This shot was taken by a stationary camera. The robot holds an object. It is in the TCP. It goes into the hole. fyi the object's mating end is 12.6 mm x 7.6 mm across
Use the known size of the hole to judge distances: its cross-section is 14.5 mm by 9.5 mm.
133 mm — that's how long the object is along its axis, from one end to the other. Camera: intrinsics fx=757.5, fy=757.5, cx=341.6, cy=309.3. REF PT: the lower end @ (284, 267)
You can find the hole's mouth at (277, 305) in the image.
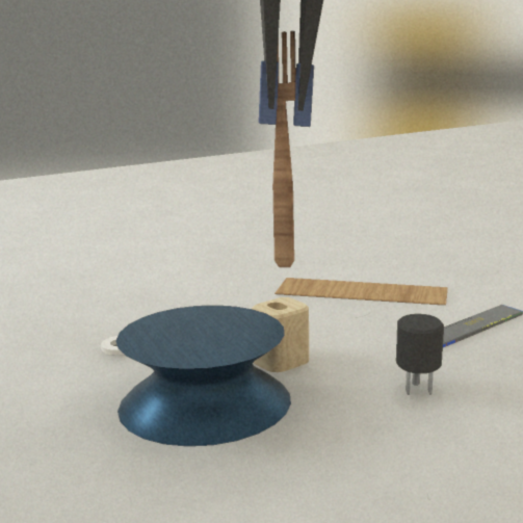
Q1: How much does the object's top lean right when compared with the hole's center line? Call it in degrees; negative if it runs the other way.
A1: 0

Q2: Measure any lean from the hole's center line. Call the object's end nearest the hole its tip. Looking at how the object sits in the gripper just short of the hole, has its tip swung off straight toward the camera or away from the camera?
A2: Its tip has swung 12° toward the camera.

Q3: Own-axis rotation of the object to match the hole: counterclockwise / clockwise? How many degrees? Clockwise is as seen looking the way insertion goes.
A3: Clockwise, 26 deg

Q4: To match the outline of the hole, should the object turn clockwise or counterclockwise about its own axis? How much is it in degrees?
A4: Clockwise, 26 deg

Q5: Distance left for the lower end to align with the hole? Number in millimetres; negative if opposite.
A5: 4.8

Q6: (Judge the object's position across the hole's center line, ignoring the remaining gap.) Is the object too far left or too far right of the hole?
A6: right

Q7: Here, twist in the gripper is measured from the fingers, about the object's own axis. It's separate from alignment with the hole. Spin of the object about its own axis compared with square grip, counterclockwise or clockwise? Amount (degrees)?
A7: Clockwise, 32 deg

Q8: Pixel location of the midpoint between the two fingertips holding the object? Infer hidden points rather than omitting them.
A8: (284, 125)

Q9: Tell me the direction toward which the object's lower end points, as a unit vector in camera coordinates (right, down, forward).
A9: [0.01, 0.99, 0.15]

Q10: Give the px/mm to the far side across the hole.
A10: 0.6

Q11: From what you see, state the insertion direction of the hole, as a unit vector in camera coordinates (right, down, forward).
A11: [-0.01, 0.94, 0.35]

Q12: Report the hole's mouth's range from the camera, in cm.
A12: 45.9 cm

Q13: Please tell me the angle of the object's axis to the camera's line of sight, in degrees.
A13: 84 deg

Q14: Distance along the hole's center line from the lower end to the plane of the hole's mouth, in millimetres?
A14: 24.3 mm

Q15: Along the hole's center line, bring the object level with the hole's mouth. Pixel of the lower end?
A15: (285, 305)

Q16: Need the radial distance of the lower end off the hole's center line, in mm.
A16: 4.8 mm
